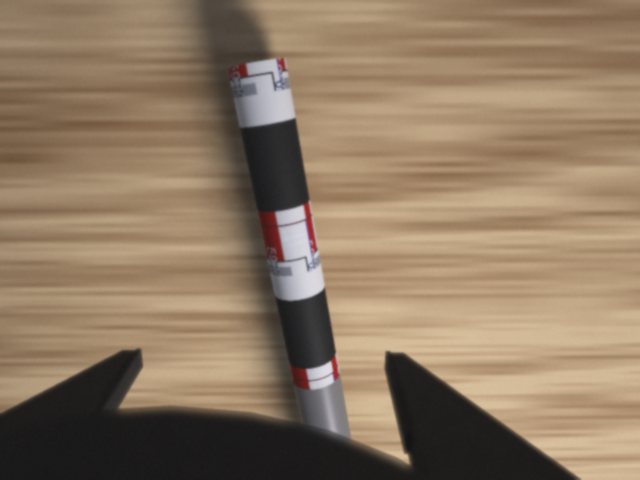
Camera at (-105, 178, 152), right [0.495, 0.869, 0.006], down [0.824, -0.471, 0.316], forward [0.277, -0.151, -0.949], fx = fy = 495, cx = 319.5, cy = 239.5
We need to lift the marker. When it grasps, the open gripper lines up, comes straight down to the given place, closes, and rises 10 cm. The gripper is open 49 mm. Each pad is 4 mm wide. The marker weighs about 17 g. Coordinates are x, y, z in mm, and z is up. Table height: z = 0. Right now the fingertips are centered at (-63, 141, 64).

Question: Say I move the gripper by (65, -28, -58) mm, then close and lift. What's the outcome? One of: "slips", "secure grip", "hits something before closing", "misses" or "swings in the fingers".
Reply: secure grip

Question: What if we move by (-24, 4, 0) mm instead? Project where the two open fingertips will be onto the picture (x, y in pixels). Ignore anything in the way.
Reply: (86, 250) and (347, 253)

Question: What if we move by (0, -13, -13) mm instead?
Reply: (114, 352) and (326, 354)

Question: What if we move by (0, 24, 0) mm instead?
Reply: (242, 303) and (493, 306)

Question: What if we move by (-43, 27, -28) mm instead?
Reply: (168, 92) and (387, 95)

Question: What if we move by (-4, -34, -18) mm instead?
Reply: (44, 364) and (245, 366)
